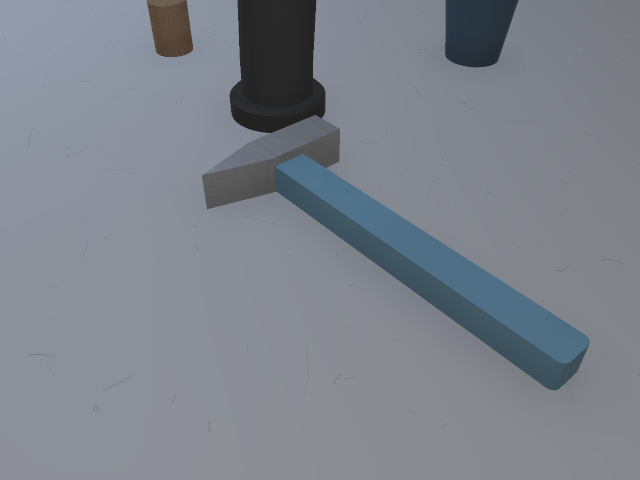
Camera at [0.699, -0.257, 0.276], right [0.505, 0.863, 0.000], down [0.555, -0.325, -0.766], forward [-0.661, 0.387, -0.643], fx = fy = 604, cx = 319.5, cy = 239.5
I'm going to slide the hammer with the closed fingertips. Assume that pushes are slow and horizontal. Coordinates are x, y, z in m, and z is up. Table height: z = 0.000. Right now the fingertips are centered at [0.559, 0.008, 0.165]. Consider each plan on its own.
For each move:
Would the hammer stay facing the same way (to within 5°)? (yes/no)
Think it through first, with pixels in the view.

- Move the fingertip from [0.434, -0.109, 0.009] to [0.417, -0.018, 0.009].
Center of mass: [294, 168]
Path: [311, 253] to [406, 200]
Looking along the push, its line passes 0.081 m right of the center of mass.
Pushing on the right turns it counterclockwise.
Answer: no

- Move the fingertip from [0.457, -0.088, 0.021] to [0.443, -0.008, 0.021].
Center of mass: [294, 168]
Path: [357, 249] to [441, 200]
Looking along the push, its line passes 0.108 m right of the center of mass.
Pushing on the right turns it counterclockwise.
Answer: no

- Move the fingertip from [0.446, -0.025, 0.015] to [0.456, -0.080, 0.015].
Center of mass: [294, 168]
Path: [423, 217] to [366, 251]
Looking along the push, its line passes 0.108 m left of the center of mass.
Pushing on the left turns it clockwise.
Answer: no

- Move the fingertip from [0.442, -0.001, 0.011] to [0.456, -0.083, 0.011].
Center of mass: [294, 168]
Path: [445, 207] to [362, 257]
Looking along the push, its line passes 0.108 m left of the center of mass.
Pushing on the left turns it clockwise.
Answer: no

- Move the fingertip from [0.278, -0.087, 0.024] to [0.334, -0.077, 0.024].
Center of mass: [294, 168]
Path: [241, 125] to [283, 153]
Looking along the push, its line passes 0.002 m right of the center of mass.
That leaves almost no lever to turn it.
Answer: yes

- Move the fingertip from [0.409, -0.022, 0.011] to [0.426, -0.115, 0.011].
Center of mass: [294, 168]
Path: [395, 194] to [297, 247]
Looking along the push, its line passes 0.072 m left of the center of mass.
Pushing on the left turns it clockwise.
Answer: no

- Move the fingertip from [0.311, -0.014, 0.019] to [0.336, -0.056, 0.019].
Center of mass: [294, 168]
Path: [336, 125] to [307, 151]
Looking along the push, its line passes 0.001 m left of the center of mass.
That leaves almost no lever to turn it.
Answer: yes
